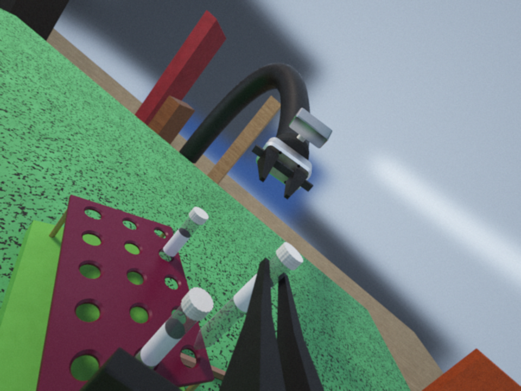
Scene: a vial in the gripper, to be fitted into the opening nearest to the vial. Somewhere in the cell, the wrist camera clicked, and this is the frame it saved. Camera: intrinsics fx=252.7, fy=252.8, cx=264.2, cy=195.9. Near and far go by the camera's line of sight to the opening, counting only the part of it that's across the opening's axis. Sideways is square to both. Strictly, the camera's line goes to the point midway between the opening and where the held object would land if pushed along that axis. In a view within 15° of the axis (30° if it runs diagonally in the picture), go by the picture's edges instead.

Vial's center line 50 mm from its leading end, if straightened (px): [235, 305]

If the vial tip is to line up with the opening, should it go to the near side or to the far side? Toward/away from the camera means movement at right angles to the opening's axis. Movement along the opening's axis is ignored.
Near side

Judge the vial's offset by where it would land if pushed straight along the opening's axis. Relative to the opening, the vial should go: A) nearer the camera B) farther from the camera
A
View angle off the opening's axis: 46°
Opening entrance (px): [190, 356]
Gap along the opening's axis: 4.8 mm
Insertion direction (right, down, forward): [-0.65, 0.74, 0.19]
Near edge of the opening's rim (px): [184, 362]
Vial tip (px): [195, 347]
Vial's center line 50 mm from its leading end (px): [236, 307]
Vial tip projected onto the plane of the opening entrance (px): [191, 351]
